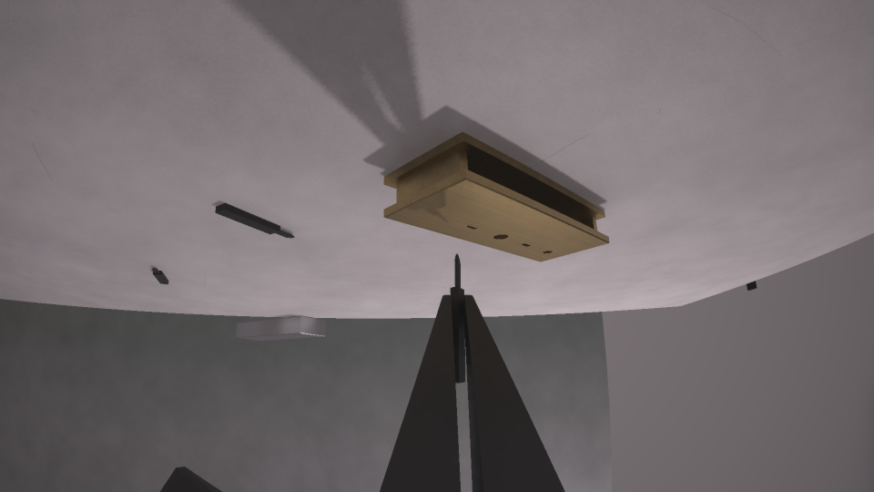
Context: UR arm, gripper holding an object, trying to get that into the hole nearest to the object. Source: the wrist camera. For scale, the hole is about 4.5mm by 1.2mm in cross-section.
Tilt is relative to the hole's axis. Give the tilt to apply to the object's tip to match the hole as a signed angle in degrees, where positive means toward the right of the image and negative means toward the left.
-2°
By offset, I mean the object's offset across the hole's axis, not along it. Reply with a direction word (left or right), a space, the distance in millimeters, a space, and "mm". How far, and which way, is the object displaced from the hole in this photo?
left 5.0 mm
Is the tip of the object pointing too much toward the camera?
Yes
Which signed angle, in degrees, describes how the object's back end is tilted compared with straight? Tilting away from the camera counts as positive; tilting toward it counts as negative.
+2°
